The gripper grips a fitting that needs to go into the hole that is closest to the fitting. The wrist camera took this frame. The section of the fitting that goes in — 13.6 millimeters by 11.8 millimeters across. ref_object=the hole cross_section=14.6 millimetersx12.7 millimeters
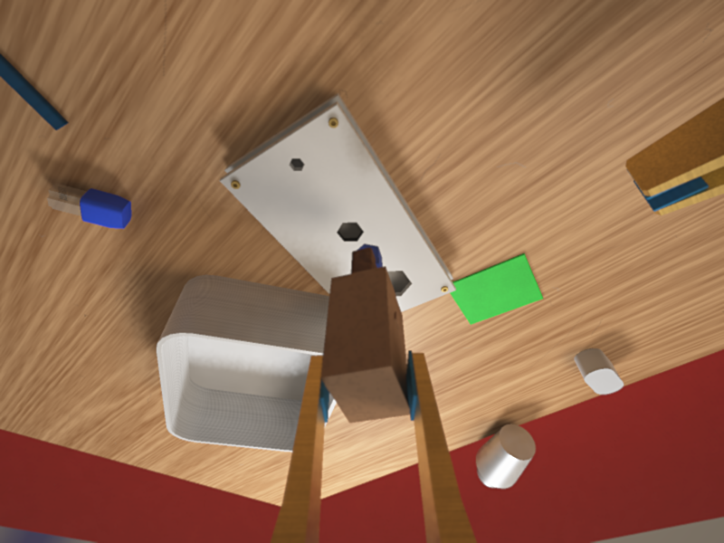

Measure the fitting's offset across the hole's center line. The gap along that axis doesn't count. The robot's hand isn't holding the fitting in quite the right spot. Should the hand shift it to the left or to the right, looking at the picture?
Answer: It should shift it to the left.
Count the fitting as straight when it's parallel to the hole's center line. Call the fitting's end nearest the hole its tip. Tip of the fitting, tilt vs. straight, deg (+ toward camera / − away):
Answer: -2°
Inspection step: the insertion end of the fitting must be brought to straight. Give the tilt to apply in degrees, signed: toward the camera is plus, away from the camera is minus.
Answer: 2°
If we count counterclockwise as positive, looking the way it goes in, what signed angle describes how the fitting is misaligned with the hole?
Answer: -15°
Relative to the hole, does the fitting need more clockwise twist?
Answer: No.
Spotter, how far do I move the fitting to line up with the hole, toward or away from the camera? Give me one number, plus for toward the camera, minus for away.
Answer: -6 mm
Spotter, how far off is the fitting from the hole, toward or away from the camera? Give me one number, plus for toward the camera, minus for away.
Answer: +6 mm
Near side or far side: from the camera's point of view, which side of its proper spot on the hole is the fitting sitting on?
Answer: Near side
